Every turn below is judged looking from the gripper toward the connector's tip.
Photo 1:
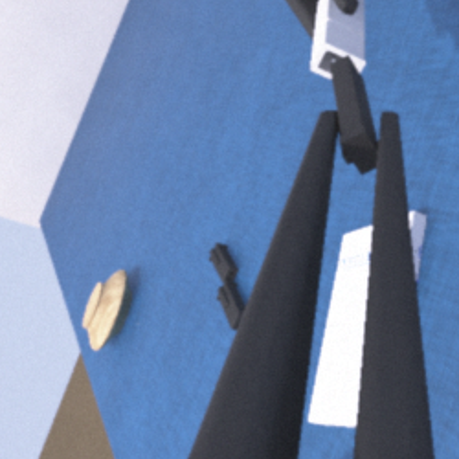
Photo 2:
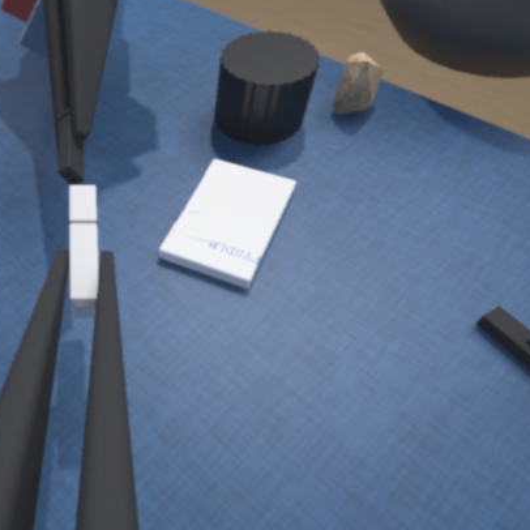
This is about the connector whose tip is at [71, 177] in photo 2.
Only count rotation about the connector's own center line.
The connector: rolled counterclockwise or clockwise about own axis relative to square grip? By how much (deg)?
Counterclockwise, 25°

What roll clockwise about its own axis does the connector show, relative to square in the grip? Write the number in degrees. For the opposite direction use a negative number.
-25
